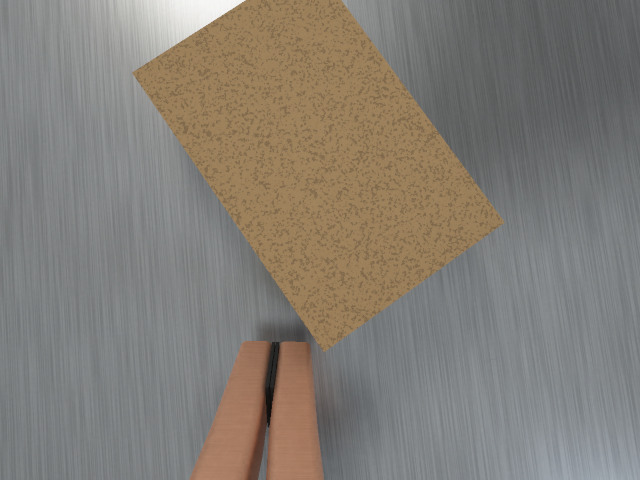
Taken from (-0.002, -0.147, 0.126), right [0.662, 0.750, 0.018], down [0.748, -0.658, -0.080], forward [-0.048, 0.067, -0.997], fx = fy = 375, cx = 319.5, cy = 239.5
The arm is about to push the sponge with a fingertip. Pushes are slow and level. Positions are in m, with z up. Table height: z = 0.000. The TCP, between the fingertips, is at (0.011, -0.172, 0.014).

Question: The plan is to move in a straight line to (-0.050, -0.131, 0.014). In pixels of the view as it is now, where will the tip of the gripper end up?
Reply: (248, 115)

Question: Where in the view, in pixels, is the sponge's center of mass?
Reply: (316, 160)

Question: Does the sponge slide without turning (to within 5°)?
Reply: No

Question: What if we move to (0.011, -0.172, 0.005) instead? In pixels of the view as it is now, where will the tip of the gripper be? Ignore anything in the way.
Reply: (279, 354)

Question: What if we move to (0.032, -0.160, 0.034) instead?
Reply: (365, 411)

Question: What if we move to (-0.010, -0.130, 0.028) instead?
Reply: (340, 205)
